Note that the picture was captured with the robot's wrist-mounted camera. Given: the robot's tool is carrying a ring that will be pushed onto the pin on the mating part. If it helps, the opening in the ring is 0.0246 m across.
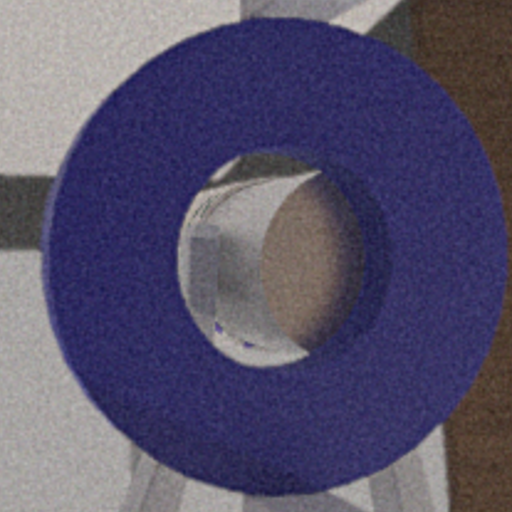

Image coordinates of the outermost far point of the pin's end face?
(449, 265)
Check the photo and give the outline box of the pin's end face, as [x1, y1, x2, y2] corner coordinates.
[260, 165, 449, 364]
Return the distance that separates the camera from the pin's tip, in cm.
14.2 cm
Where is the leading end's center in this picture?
(264, 260)
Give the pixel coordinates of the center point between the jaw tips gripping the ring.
(277, 260)
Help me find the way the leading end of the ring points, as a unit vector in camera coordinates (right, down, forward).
[-0.20, -0.06, 0.98]
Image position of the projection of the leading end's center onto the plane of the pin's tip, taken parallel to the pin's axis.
(263, 260)
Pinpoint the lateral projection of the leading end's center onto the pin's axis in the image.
(358, 265)
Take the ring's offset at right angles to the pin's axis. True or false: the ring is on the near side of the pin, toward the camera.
True
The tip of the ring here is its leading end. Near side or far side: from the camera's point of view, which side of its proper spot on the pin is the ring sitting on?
Near side
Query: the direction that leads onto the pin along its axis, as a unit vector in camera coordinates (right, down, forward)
[-0.20, -0.06, 0.98]
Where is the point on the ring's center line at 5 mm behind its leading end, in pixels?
(278, 260)
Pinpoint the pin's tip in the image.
(356, 265)
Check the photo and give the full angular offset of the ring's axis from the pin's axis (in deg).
0 deg
